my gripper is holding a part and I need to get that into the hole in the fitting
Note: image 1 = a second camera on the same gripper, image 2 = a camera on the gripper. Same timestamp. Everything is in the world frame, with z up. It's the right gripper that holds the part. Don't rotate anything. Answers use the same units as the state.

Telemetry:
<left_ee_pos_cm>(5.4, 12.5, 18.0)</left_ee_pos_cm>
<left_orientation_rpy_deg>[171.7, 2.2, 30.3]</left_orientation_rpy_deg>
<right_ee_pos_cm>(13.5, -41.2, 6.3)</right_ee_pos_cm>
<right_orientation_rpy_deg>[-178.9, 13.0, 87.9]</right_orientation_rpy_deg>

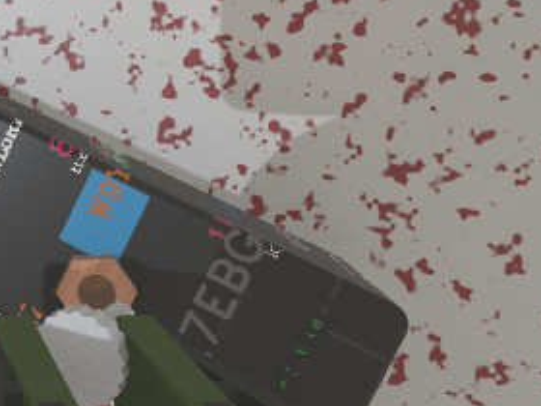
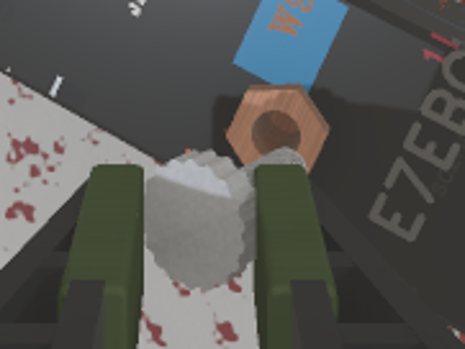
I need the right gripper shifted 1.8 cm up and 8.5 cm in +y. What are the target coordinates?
(13.5, -32.7, 8.1)
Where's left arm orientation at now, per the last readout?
[171.7, 2.2, 30.3]
